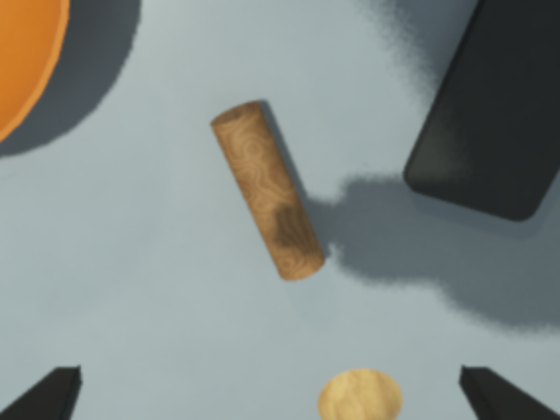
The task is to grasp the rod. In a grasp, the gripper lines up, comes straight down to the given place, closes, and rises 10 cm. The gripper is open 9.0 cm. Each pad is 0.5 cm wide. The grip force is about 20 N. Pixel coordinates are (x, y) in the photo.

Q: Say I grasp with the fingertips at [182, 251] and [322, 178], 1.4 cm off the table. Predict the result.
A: It's held firmly, and lifts cleanly.
